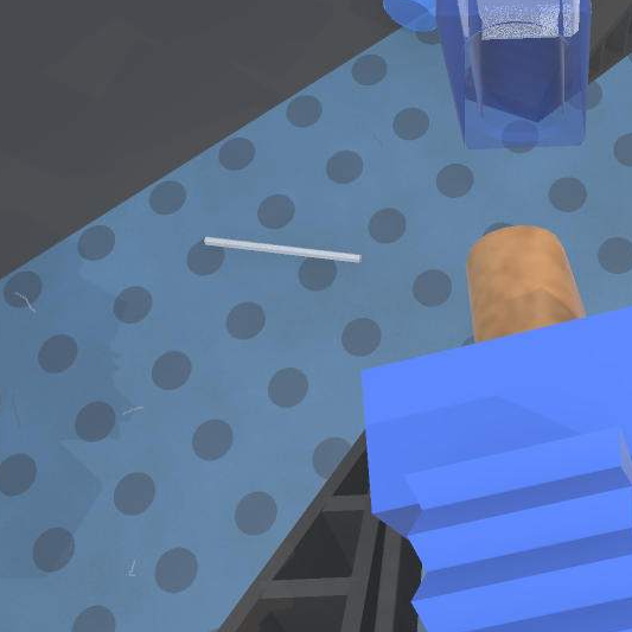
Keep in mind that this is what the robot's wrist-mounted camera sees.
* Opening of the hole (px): x=519, y=89
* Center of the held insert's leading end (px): x=527, y=283
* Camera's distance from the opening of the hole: 11.1 cm
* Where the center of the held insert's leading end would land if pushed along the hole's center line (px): x=522, y=100
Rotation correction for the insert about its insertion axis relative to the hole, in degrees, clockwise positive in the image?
+9
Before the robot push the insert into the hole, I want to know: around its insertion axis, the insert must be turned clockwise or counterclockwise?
Clockwise
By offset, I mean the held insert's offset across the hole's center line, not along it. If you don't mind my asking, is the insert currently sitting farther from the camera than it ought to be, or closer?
farther
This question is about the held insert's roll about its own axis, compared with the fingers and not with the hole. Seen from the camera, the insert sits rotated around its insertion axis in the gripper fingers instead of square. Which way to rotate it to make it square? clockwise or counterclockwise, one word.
clockwise
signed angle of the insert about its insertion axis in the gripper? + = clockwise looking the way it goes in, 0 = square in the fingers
-10°
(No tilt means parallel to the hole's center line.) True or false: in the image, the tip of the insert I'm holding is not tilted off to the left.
False
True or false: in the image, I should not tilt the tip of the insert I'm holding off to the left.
True
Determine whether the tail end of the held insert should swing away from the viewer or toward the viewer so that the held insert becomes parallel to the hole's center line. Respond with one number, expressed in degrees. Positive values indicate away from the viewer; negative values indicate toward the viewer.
14
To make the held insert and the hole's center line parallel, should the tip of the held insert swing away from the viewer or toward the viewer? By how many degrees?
Toward, 14°
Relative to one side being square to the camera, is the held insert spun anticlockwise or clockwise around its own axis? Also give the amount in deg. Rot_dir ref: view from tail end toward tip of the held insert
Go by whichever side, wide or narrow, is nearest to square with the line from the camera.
Anticlockwise, 8°
